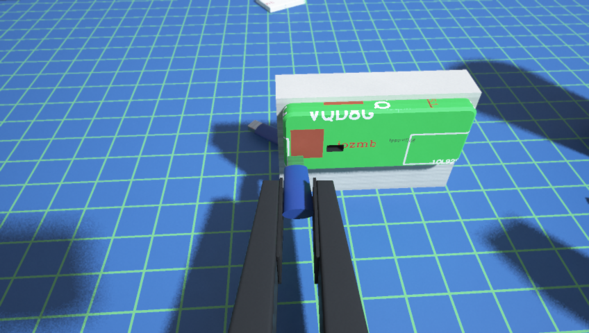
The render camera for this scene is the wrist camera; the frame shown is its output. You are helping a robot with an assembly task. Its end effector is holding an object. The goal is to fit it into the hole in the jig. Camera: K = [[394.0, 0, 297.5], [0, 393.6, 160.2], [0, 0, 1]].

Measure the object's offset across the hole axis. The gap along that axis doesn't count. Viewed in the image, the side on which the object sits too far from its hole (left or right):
Left

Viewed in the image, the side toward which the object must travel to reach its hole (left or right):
Right
